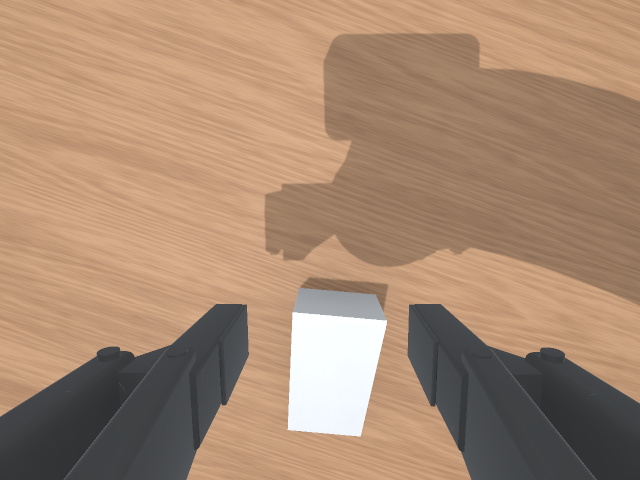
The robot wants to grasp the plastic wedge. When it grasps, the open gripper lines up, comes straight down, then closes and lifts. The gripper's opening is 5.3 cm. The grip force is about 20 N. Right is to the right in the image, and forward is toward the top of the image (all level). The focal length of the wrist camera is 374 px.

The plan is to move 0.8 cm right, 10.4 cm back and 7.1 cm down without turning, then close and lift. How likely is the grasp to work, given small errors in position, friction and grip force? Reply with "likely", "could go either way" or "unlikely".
unlikely

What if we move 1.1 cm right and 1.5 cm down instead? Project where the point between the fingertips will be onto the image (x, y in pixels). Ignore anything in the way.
(357, 314)

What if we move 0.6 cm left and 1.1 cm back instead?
(311, 359)

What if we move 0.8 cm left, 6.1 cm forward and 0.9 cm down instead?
(304, 145)

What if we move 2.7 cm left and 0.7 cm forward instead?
(247, 308)

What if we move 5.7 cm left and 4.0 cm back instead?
(163, 437)

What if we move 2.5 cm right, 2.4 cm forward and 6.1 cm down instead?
(380, 234)

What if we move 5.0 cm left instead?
(178, 329)
